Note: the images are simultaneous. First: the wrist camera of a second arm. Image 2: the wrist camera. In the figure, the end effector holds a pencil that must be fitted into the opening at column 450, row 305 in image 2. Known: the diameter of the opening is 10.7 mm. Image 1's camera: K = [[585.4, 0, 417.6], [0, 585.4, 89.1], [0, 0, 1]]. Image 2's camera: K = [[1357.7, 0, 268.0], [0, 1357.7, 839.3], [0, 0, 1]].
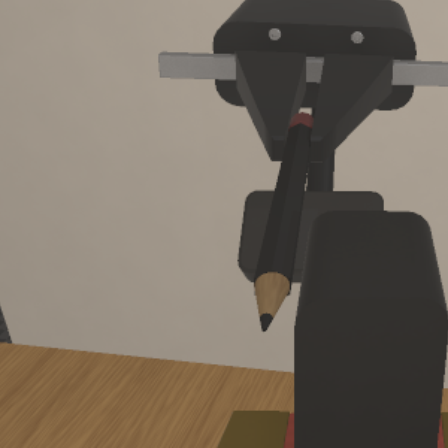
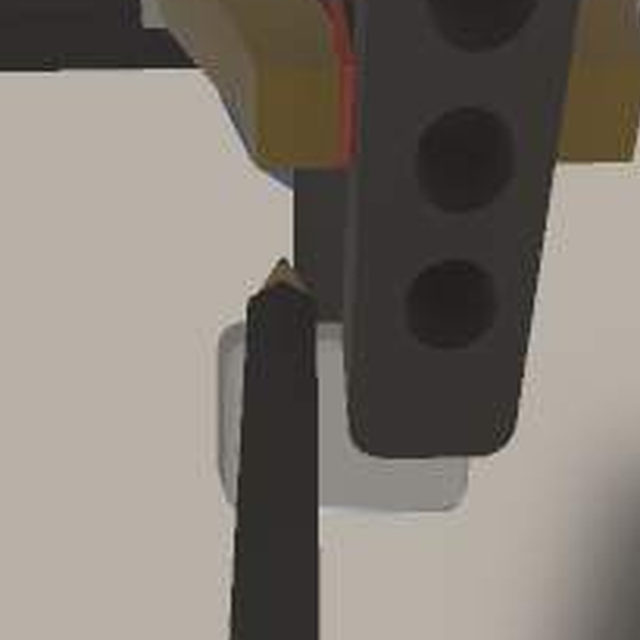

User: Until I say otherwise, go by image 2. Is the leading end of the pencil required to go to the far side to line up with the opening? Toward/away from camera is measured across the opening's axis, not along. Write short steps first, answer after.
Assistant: Leading end at (283, 260), opening at (450, 305)
Gap along the axis ≈ 2.9 mm
Pushed straight in, it lands at (283, 248)
Its miss has a component of 81.5 px to the near side
Scale that way ≈ 8.77 px/mm
Offset = 81.5 / 8.77 = 9.3 mm
Answer: yes
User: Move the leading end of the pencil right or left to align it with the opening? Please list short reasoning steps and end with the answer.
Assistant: Leading end at (283, 260), opening at (450, 305)
Gap along the axis ≈ 2.9 mm
Pushed straight in, it lands at (283, 248)
Its miss has a component of 160.7 px left
Scale that way ≈ 9.15 px/mm
Offset = 160.7 / 9.15 = 17.6 mm
Answer: right
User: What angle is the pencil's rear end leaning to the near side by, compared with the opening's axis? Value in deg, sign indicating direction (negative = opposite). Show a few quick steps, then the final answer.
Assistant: If it were straight, the pencil would be seen about 25° from end-on
It's seen about 27° from end-on
Its rear end leans 27 - 25 = 2° to the far side, so its leading end points to the near side
Answer: -2
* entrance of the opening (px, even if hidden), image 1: (371, 309)
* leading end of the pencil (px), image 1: (264, 330)
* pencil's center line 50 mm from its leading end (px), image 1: (290, 189)
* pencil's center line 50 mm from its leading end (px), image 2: (276, 554)
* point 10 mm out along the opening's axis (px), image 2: (458, 351)
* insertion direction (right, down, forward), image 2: [0.00, -0.75, 0.66]
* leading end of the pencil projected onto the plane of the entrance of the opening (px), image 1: (261, 341)
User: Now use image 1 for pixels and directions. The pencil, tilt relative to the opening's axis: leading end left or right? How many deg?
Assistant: right, 1°
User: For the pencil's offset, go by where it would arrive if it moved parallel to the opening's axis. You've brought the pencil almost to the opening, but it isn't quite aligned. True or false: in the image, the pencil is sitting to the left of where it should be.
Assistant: True
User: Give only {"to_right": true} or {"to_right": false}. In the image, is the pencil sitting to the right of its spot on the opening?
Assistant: {"to_right": false}
